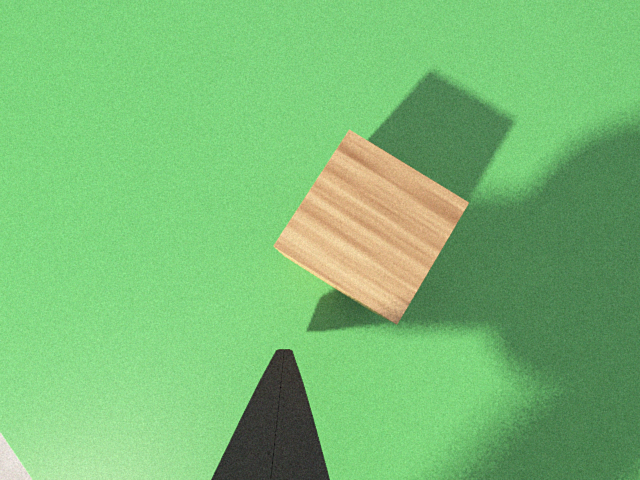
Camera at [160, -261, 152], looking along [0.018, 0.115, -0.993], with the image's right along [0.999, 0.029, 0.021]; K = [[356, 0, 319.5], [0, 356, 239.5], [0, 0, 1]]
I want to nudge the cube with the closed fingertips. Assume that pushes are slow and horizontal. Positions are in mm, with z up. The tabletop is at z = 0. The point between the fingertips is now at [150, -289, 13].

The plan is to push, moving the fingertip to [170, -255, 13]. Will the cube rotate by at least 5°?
No.

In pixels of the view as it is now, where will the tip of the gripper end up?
[340, 266]

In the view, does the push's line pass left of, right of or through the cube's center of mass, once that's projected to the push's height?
Through it

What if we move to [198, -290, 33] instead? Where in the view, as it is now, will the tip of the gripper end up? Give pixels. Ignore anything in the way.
[426, 375]

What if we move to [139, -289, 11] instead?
[255, 354]

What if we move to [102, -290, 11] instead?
[159, 352]
